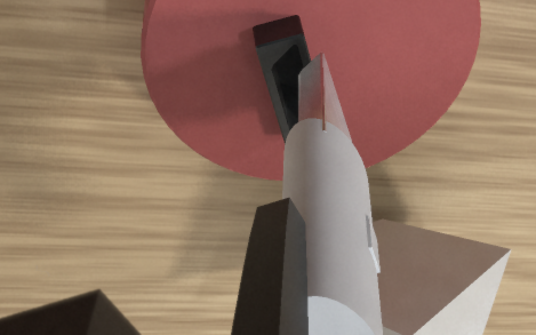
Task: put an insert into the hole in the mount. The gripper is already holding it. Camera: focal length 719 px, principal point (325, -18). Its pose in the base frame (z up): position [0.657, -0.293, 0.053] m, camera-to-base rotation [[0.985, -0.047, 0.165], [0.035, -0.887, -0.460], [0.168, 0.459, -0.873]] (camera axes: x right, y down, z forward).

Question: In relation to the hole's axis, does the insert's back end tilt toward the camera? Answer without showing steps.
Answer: No

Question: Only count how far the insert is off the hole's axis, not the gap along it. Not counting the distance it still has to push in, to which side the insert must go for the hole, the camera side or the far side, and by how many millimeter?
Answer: To the far side, 2 mm.

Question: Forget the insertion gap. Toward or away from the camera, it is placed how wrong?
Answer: Too much toward the camera

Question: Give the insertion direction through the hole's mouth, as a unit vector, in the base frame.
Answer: [0.00, 0.00, -1.00]

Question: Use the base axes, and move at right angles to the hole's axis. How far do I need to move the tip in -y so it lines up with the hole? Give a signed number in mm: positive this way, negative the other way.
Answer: +3

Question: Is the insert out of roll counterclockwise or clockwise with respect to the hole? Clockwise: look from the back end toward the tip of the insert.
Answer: Counterclockwise

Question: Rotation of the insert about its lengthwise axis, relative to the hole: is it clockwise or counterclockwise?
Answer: Counterclockwise

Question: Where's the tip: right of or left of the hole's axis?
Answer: Right

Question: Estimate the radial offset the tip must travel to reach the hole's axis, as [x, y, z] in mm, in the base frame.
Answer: [-5.5, -3.3, 0.0]

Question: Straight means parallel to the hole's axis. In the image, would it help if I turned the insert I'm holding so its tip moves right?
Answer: No
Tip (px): (324, 102)
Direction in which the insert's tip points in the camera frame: [-0.02, -0.52, 0.86]
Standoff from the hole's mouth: 6 mm
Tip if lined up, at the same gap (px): (300, 116)
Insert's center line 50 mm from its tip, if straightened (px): (377, 292)
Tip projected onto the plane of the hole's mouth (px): (320, 85)
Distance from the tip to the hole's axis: 6 mm
